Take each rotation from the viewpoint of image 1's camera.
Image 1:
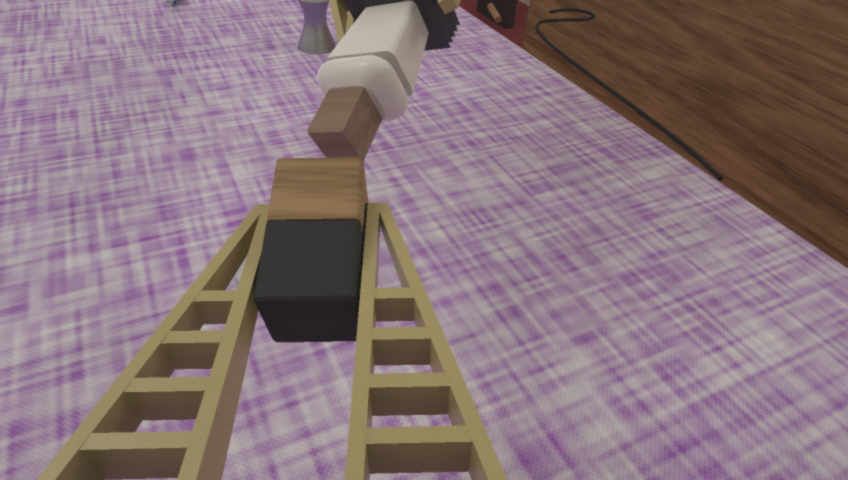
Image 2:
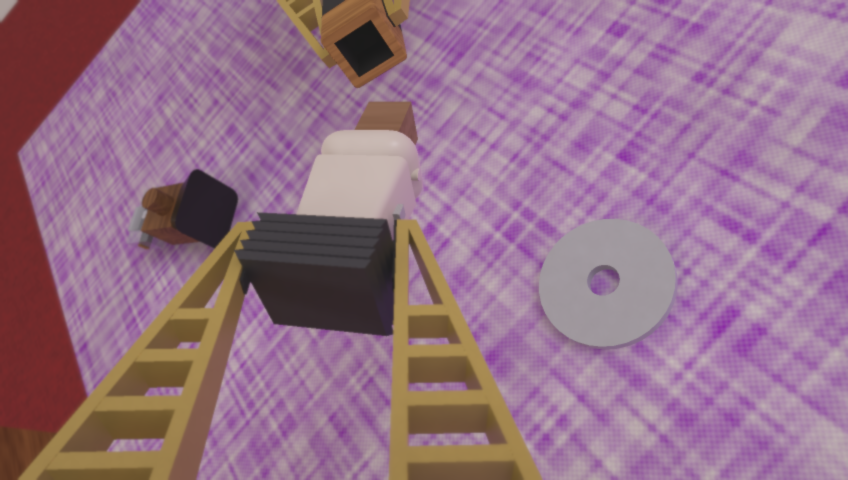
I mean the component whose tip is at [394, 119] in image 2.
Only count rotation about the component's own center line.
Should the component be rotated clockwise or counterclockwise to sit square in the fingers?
Counterclockwise
